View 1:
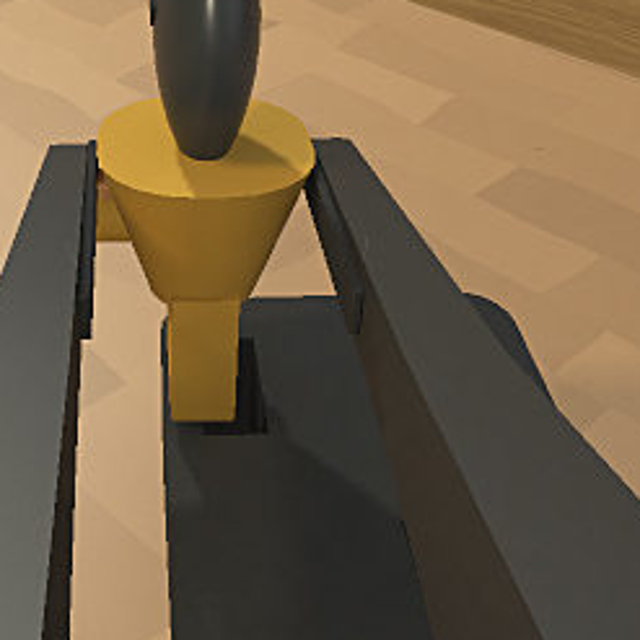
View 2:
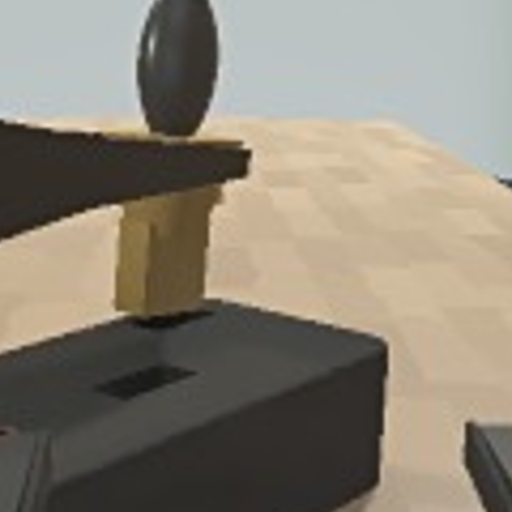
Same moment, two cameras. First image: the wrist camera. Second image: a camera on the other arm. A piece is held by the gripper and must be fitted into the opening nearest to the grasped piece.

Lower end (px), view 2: [158, 309]
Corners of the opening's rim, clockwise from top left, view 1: [194, 338], [253, 337], [268, 434], [203, 435]
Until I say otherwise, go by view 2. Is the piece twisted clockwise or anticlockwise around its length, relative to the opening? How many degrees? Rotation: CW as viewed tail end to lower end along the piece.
0 degrees
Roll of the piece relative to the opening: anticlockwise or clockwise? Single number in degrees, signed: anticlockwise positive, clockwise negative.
0
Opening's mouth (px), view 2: [173, 318]
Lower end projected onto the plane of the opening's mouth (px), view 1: [198, 383]
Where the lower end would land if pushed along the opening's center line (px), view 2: [158, 314]
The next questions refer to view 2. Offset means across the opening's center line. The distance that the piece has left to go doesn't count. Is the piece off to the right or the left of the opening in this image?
The left
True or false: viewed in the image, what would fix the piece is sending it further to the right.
True
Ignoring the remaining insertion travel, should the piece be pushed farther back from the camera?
No.
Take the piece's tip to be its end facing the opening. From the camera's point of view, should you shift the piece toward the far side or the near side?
The near side
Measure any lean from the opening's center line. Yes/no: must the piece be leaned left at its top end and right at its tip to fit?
yes
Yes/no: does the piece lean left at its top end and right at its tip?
no
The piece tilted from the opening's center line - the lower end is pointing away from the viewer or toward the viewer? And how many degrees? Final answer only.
4 degrees toward
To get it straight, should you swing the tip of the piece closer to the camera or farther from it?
farther
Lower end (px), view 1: [198, 378]
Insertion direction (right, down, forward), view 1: [0.04, 0.84, 0.55]
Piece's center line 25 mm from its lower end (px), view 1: [201, 243]
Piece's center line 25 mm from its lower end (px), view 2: [167, 205]
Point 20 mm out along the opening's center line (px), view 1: [232, 286]
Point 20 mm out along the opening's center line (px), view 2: [173, 235]
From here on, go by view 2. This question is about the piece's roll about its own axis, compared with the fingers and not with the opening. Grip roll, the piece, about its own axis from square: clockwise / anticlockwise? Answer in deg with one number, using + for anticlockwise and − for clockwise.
0
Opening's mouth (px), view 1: [229, 383]
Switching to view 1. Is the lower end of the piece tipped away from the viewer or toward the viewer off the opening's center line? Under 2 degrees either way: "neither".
Toward
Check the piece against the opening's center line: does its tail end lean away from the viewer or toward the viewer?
Away
